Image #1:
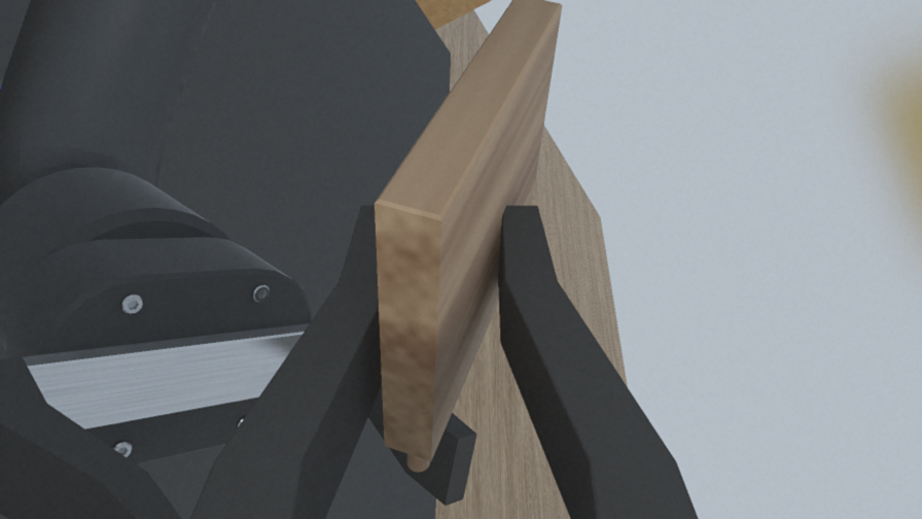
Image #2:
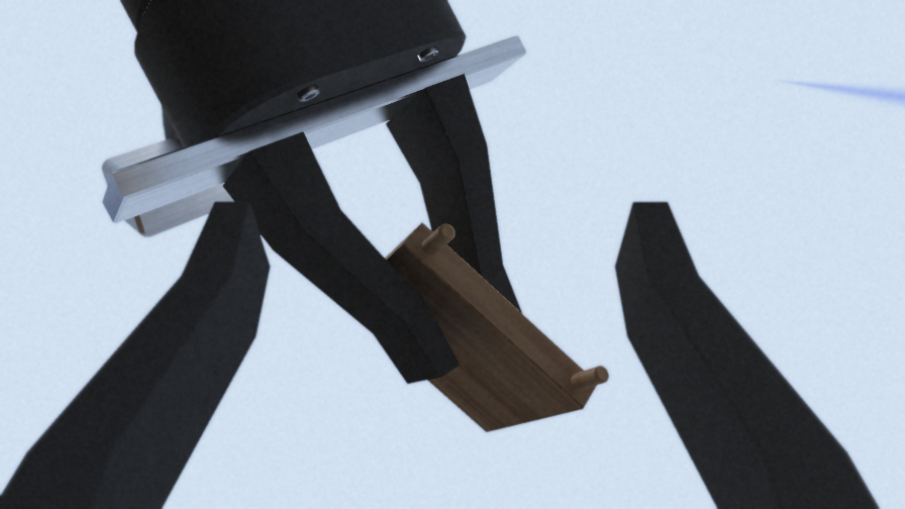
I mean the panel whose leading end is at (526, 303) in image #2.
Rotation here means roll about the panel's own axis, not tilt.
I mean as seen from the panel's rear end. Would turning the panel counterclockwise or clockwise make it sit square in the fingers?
counterclockwise

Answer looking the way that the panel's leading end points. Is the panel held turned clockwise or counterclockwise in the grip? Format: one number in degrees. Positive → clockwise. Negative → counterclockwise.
+19
